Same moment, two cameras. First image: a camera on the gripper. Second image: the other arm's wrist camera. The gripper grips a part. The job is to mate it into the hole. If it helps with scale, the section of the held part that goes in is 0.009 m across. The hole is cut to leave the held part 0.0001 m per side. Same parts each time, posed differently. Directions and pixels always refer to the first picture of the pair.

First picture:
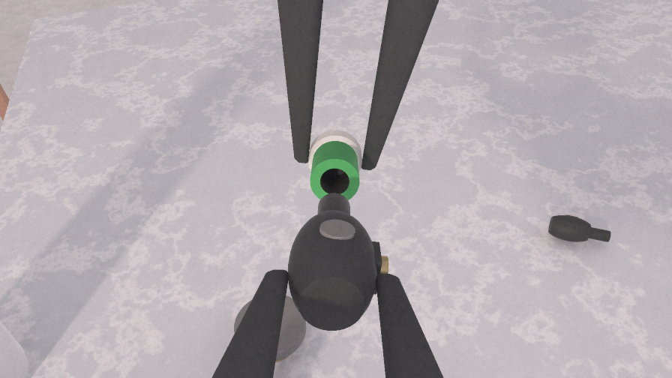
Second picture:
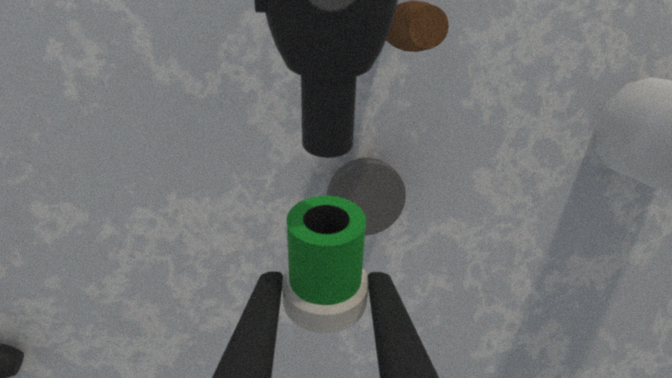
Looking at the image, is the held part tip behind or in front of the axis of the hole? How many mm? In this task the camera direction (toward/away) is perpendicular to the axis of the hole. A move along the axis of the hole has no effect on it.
0 mm
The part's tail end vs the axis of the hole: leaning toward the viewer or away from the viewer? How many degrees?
0°
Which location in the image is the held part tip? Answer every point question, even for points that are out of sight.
(334, 206)
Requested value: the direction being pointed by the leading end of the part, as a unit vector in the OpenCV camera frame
[0.01, -0.43, 0.90]

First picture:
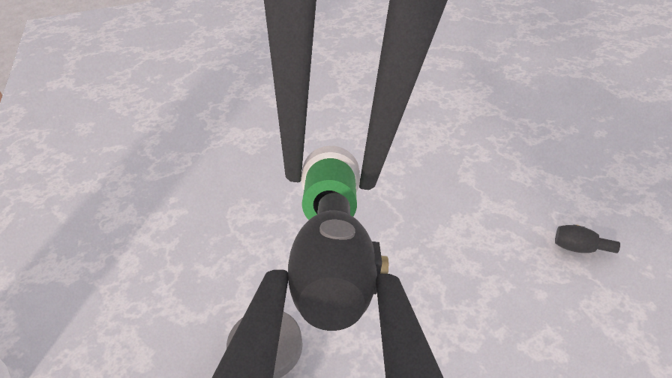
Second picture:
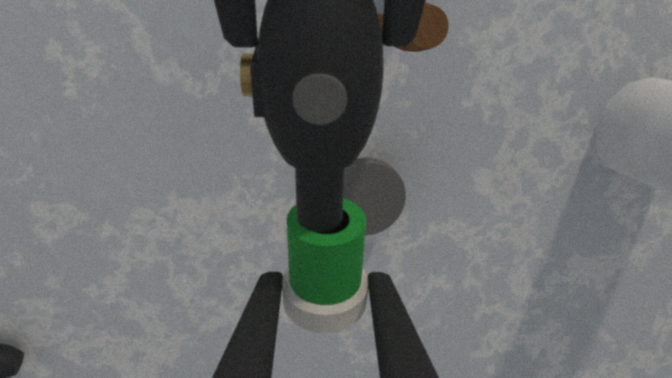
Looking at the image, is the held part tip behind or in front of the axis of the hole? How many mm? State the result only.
0 mm
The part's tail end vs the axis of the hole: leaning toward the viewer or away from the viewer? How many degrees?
0°
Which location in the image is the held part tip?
(334, 206)
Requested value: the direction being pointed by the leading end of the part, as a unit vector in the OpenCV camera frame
[0.01, -0.43, 0.90]

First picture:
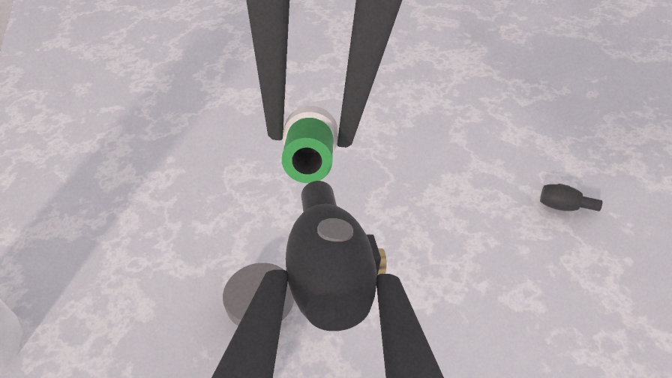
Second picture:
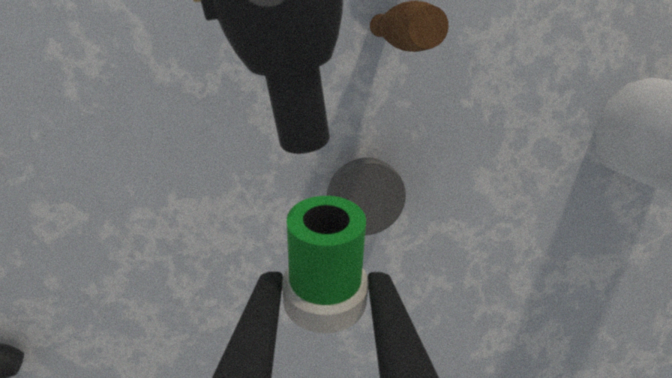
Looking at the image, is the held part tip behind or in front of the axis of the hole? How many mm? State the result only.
1 mm behind
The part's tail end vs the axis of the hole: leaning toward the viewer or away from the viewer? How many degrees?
2° away
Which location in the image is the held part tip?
(317, 193)
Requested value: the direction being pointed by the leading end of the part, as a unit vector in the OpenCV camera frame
[-0.13, -0.54, 0.83]

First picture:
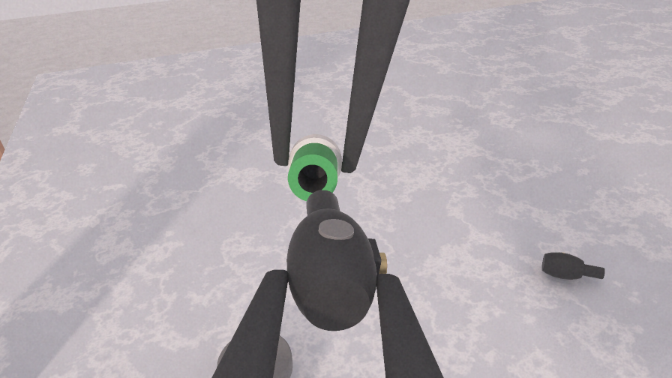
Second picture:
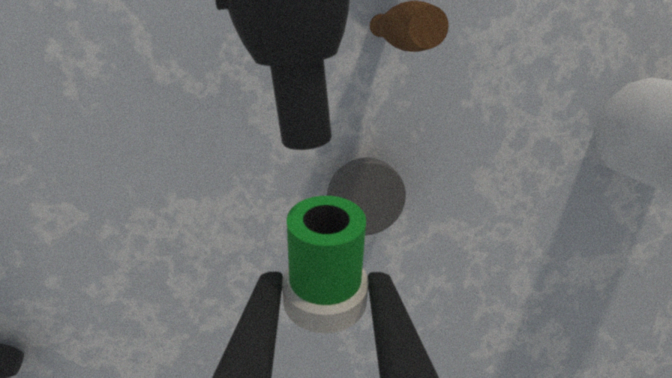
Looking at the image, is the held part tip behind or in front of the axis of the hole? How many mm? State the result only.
2 mm behind
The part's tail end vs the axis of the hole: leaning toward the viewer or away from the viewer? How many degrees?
8° away
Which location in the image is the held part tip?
(322, 203)
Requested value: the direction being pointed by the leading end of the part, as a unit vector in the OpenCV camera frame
[-0.09, -0.46, 0.88]
